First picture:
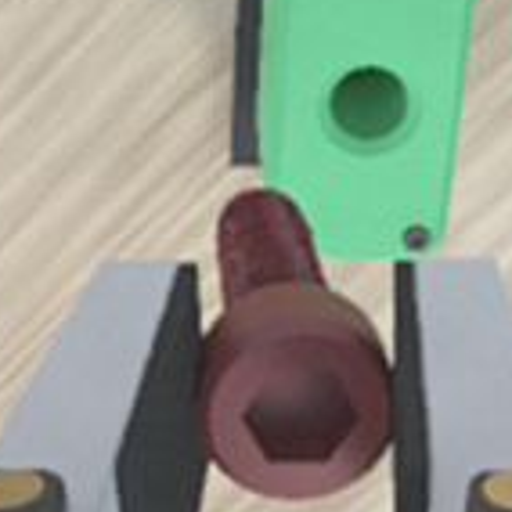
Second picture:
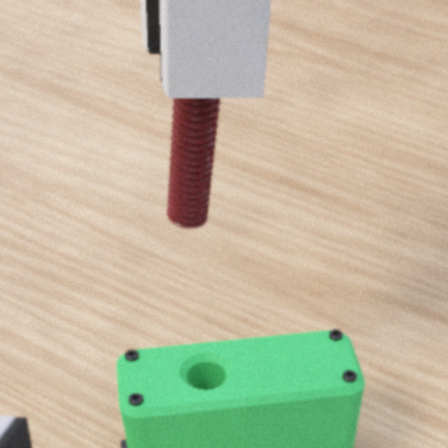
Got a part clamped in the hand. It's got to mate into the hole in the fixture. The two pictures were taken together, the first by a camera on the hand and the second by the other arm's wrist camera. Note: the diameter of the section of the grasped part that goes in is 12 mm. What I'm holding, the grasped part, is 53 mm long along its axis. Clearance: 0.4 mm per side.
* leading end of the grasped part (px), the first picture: (261, 229)
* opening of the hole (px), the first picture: (370, 107)
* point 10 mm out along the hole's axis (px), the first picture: (377, 131)
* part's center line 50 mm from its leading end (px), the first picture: (297, 401)
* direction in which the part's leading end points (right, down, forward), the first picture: [-0.14, -0.44, 0.88]
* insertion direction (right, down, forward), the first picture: [-0.10, -0.57, 0.82]
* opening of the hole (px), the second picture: (206, 371)
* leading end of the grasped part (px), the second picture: (187, 217)
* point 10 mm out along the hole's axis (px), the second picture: (204, 347)
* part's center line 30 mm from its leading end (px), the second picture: (195, 112)
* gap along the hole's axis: 42.5 mm
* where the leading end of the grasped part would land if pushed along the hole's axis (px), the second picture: (196, 332)
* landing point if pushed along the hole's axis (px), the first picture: (253, 109)
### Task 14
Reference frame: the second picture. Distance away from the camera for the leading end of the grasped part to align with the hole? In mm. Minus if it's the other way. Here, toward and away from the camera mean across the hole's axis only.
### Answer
-18.3
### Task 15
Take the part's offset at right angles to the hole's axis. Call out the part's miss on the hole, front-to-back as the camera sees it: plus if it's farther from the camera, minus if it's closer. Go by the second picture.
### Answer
+18.3 mm
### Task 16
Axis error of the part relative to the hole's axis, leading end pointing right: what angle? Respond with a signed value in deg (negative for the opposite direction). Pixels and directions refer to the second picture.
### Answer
-8
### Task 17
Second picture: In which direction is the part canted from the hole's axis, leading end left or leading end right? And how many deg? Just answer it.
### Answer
left, 8 degrees
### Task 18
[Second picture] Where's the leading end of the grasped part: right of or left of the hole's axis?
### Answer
left
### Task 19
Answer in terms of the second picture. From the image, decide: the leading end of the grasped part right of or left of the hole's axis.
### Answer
left
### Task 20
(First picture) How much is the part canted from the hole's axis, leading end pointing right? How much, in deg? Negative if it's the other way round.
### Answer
-3
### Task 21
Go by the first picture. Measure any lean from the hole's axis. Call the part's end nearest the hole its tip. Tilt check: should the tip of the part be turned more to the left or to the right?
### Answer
right
